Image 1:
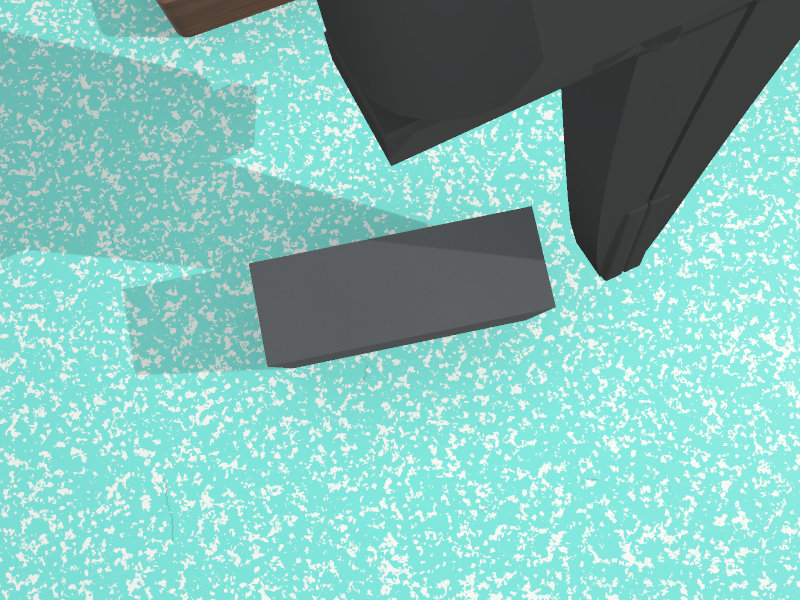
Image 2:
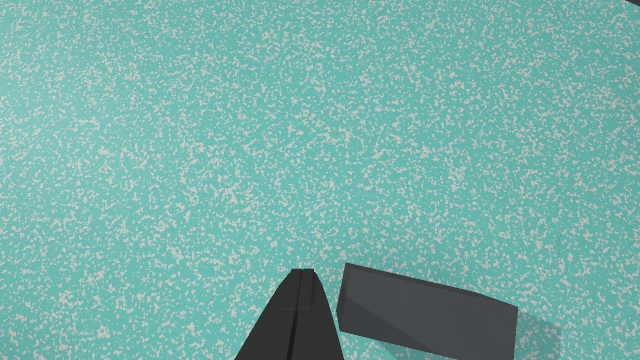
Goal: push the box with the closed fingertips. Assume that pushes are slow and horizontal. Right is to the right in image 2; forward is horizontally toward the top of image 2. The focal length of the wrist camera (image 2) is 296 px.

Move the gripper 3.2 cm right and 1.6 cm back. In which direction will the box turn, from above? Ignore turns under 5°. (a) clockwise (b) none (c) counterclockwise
c

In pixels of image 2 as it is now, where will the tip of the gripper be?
(371, 318)

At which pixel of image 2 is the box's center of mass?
(416, 308)

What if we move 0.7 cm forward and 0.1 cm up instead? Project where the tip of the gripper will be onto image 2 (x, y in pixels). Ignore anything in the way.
(302, 268)

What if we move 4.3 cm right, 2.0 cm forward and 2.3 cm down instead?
(382, 239)

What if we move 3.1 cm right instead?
(367, 283)

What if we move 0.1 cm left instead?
(301, 282)

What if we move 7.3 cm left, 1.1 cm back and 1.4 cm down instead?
(163, 301)
